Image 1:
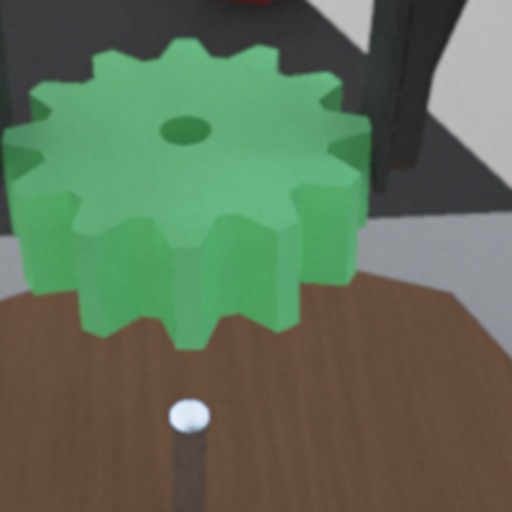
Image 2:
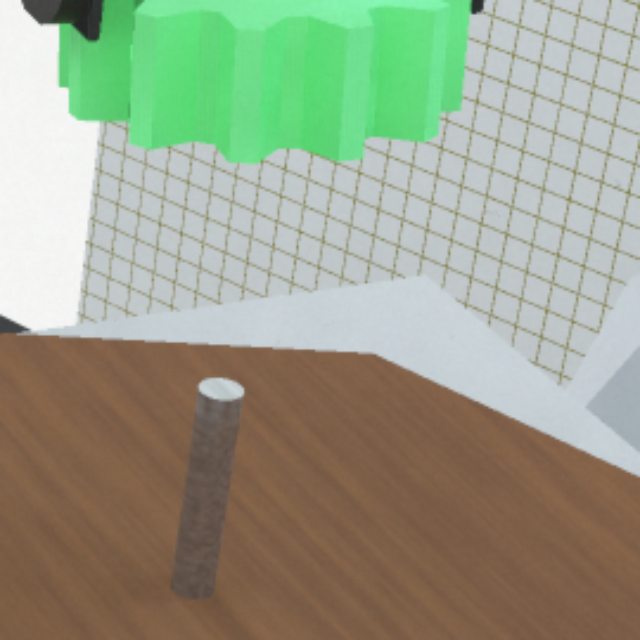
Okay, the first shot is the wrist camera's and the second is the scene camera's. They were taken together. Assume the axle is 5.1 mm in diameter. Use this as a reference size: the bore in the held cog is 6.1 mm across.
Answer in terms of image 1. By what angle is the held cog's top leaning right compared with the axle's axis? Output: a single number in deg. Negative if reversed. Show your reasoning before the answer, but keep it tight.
Leading end at (189, 225)
10 mm back along its center line: (186, 157)
If it were straight, that would be at (189, 162)
The difference has a component of 3.4 px left
At about 8.66 px/mm, that's 3.4 / 8.66 = 0.4 mm
Its top leans asin(0.4 / 10) = 2° that way, so its leading end points right
Final answer: -2
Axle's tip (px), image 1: (189, 416)
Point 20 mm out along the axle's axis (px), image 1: (189, 316)
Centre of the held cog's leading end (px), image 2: (258, 94)
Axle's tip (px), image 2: (221, 389)
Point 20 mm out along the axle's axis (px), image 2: (245, 226)
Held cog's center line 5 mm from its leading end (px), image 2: (261, 48)
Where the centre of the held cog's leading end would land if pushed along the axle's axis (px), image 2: (216, 383)
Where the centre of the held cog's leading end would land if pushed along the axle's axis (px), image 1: (189, 408)
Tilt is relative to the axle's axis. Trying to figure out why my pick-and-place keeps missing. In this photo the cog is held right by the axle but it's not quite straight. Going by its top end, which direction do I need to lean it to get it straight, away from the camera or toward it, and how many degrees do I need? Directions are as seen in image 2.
Toward the camera, 4°
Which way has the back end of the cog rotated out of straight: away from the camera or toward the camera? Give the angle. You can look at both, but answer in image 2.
Away from the camera, 4°
